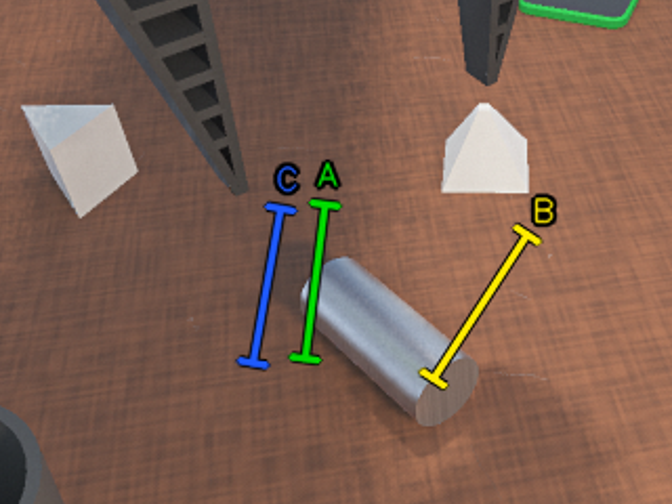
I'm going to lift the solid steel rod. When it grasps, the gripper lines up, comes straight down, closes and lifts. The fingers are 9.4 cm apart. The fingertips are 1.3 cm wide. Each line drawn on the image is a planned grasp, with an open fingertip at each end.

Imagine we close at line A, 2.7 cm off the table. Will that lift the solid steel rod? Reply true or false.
false
